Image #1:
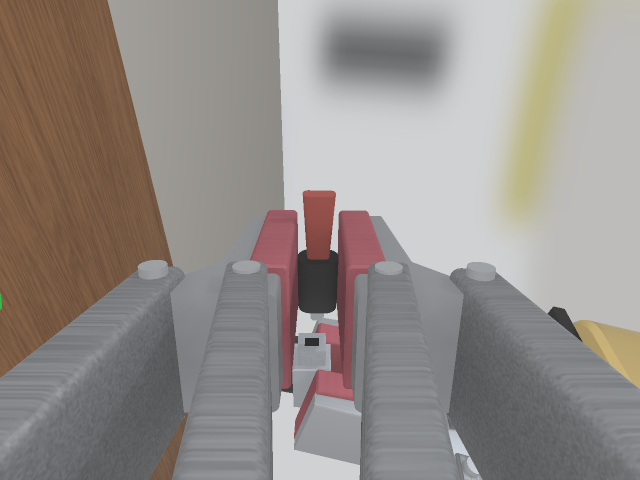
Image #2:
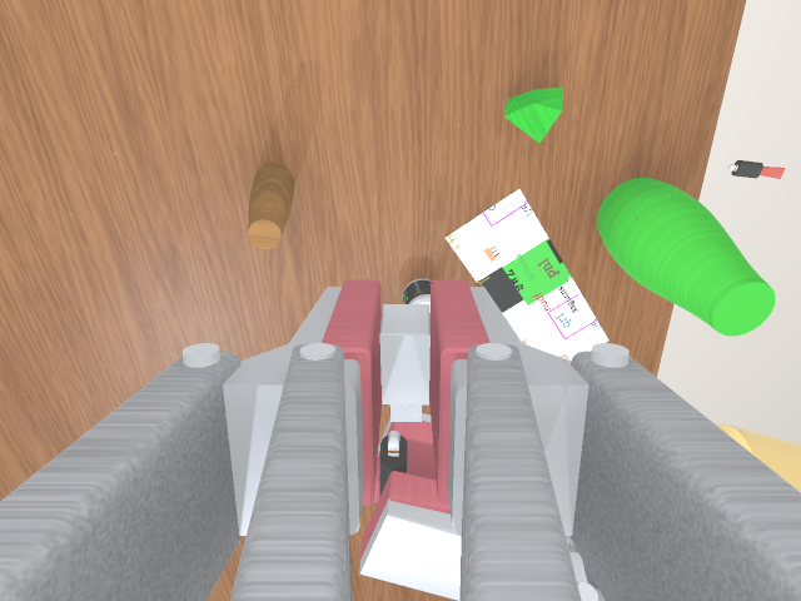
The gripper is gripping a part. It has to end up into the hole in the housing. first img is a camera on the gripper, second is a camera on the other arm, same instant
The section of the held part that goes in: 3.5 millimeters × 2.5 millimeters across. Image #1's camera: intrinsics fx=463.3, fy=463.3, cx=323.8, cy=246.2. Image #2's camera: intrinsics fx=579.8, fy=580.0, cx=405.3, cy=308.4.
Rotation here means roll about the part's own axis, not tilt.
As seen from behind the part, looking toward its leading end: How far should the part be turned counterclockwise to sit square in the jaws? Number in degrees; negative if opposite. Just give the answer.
0
